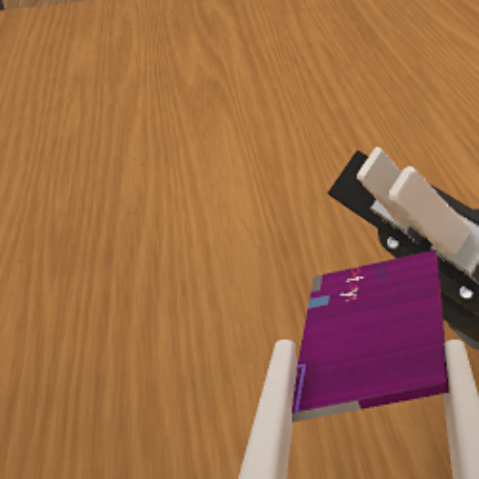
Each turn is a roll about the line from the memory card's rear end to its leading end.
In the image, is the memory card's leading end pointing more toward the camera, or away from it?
Away
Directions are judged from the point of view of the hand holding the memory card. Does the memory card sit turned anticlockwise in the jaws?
Yes
